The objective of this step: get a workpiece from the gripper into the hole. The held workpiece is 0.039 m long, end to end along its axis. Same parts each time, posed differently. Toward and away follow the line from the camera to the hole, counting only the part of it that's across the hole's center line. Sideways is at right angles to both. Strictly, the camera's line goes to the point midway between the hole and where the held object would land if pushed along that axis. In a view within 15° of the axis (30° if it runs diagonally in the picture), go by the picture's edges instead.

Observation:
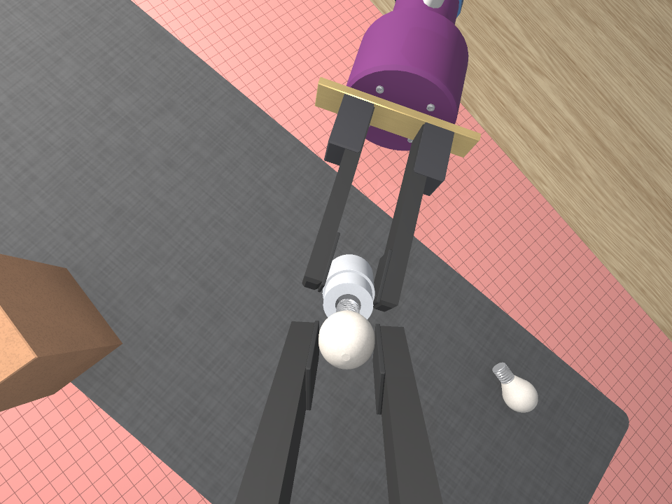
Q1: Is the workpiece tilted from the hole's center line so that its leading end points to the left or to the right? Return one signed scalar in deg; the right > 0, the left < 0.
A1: 0.0

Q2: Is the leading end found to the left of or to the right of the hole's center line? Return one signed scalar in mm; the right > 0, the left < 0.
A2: 0.0

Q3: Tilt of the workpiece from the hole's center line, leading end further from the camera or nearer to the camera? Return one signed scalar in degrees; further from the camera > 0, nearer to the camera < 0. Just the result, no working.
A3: 0.0
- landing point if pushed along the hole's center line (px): (348,305)

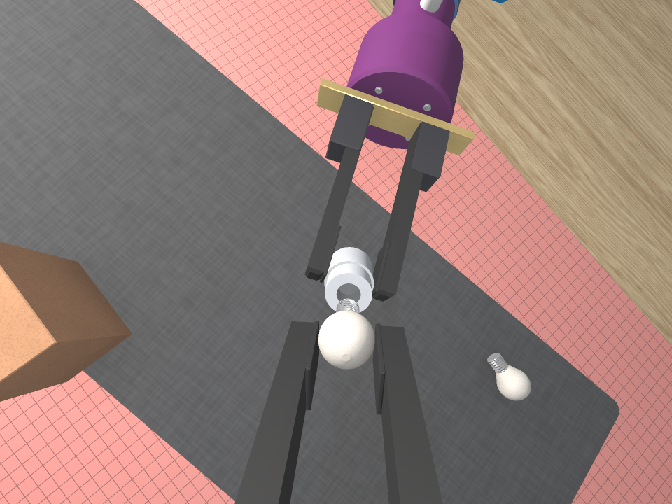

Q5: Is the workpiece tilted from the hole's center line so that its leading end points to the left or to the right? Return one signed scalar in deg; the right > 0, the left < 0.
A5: 0.0

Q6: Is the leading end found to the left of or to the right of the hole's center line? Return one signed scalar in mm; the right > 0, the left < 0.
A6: -0.1

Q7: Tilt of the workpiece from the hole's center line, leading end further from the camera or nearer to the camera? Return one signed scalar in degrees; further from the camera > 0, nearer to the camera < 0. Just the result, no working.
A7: -0.1
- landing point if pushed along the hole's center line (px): (348,294)

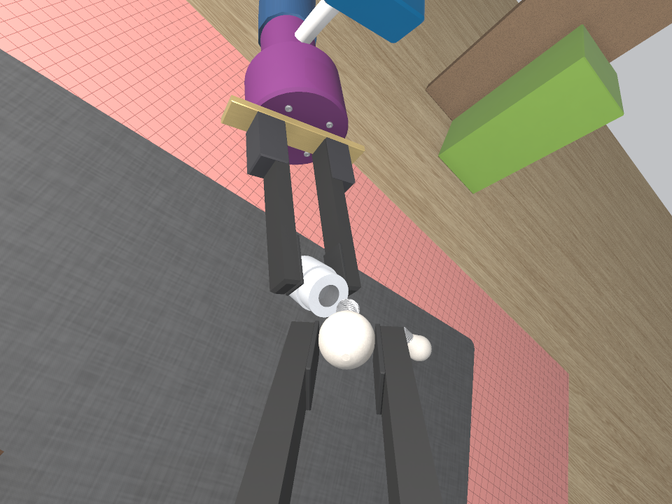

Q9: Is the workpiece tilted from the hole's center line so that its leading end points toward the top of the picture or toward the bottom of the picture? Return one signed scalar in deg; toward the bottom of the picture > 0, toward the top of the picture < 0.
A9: -25.4

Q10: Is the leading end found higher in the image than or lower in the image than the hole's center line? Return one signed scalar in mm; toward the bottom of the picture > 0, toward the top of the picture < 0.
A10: -0.5

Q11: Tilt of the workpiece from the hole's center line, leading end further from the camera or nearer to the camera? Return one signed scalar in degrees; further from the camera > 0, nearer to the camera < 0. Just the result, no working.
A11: 22.9
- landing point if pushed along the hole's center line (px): (326,293)

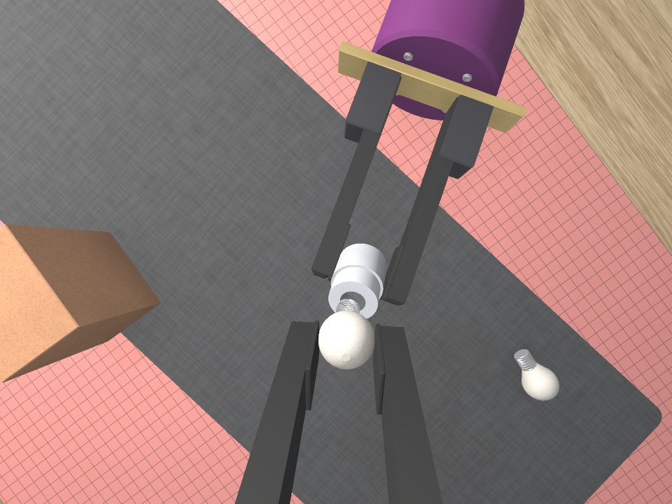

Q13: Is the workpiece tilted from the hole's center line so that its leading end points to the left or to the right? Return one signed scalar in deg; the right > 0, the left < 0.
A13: -6.5

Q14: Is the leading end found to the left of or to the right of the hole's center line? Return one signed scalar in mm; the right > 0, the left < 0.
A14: -1.5

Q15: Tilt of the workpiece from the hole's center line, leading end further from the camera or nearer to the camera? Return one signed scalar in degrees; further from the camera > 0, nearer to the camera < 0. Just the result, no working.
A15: 12.2
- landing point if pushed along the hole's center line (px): (349,303)

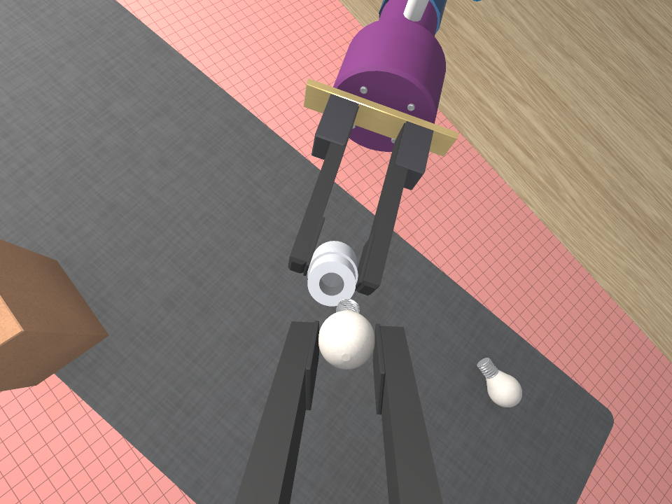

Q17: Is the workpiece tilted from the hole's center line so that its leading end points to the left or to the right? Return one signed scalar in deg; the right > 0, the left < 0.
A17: 0.7

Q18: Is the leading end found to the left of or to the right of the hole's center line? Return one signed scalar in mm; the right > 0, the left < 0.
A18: 9.4

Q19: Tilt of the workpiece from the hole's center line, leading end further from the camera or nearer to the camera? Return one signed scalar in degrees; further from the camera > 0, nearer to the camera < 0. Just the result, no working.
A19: -4.3
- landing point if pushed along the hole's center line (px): (348,298)

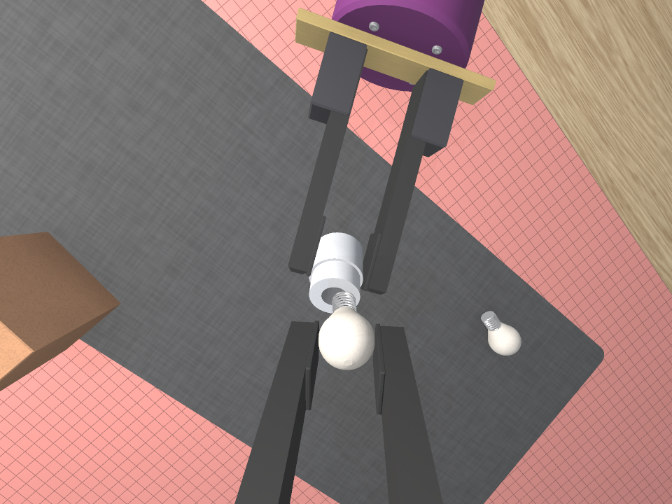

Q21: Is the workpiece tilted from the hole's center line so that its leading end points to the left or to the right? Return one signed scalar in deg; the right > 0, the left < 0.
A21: -4.6

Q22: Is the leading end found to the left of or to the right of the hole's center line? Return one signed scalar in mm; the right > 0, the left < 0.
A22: 4.8

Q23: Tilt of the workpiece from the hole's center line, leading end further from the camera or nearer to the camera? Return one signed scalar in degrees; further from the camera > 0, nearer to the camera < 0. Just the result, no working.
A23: 6.5
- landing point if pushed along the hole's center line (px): (343,297)

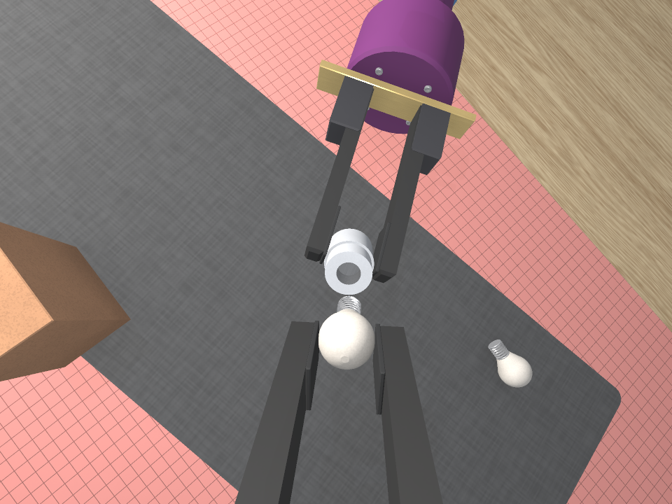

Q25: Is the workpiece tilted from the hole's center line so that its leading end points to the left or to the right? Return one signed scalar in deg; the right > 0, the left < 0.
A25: 1.4

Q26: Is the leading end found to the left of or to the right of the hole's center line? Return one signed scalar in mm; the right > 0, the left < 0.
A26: 1.1

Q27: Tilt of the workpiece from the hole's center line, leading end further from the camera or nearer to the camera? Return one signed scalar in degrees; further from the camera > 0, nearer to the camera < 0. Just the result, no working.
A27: -4.4
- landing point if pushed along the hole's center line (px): (349,289)

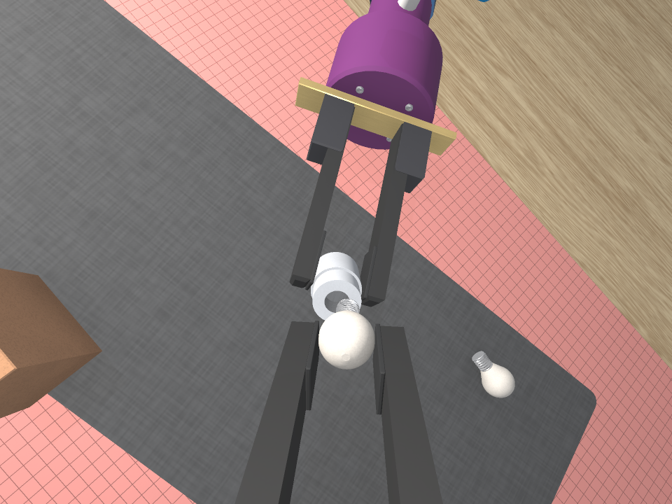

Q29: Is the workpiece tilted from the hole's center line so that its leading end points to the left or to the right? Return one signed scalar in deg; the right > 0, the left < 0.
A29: 4.5

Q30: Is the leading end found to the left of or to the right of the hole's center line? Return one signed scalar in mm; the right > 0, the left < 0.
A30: 5.4

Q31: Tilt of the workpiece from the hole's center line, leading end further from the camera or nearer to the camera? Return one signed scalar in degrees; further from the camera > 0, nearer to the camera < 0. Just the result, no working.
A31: 0.6
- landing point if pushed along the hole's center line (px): (347,301)
